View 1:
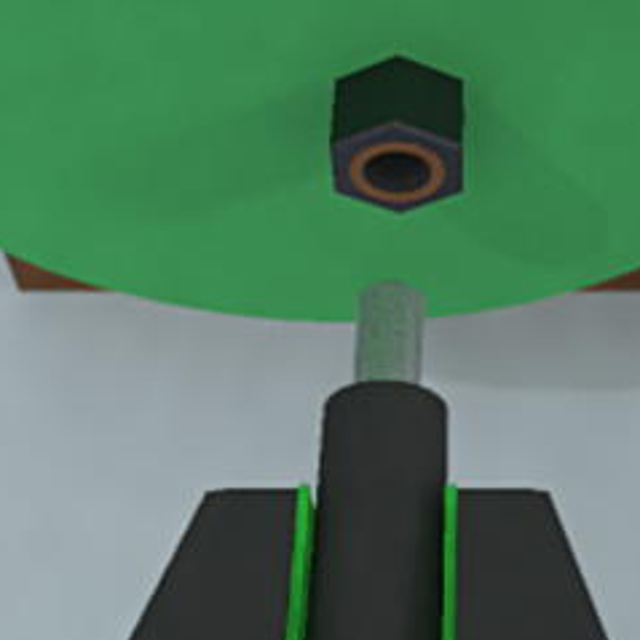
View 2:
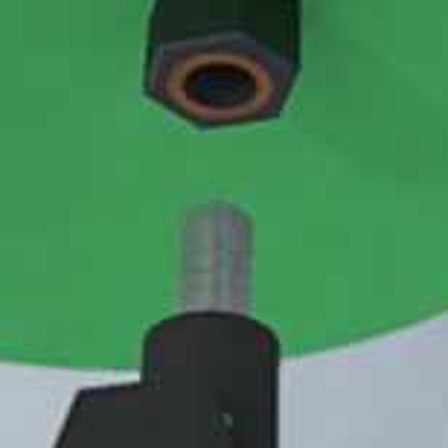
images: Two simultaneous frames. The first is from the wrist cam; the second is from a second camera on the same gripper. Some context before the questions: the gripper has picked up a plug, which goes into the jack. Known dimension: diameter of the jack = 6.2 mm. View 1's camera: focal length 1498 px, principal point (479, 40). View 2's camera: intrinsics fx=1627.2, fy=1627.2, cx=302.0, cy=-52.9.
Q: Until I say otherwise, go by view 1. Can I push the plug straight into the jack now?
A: Yes. It's lined up and straight, so guide it straight in.
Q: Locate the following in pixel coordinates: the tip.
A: (391, 292)
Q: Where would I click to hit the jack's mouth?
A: (397, 172)
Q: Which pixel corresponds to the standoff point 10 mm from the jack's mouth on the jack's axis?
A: (392, 266)
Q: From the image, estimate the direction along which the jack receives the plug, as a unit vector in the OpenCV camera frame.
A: [0.00, -0.73, 0.68]
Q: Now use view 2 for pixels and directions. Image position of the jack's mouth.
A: (220, 86)
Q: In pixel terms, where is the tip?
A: (217, 215)
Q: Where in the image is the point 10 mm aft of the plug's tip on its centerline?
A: (212, 333)
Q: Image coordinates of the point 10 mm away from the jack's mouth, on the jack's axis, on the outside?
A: (215, 189)
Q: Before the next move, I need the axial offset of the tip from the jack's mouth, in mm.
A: 12 mm
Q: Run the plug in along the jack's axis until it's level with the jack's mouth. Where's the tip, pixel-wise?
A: (222, 85)
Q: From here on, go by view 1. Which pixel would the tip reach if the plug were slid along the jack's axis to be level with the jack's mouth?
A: (397, 173)
